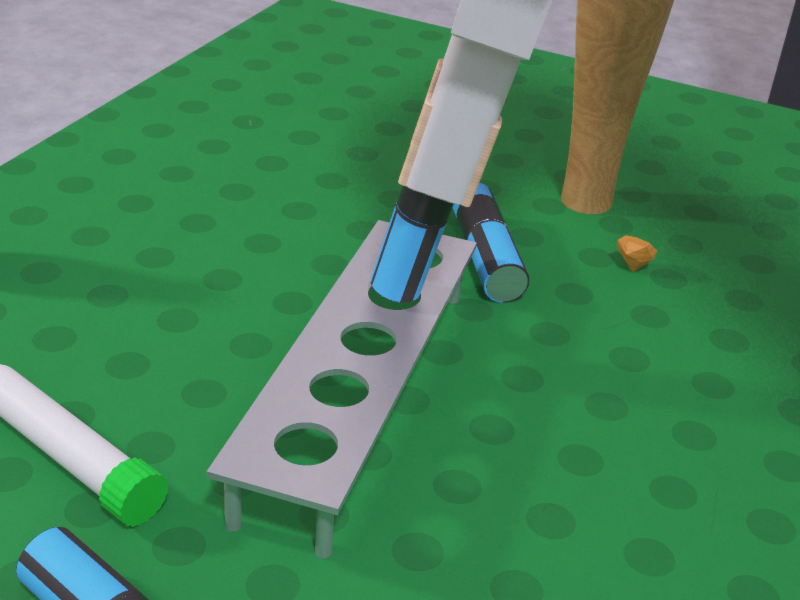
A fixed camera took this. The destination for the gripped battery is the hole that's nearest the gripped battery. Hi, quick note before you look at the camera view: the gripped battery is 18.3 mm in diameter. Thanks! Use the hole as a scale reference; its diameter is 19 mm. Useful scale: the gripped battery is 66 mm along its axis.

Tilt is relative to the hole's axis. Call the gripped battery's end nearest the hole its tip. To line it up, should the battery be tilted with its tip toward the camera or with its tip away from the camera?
Tilt it 2° with its tip toward the camera.
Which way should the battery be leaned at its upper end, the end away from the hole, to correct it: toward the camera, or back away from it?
Back away from it
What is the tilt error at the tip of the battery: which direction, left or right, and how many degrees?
Left, 12°
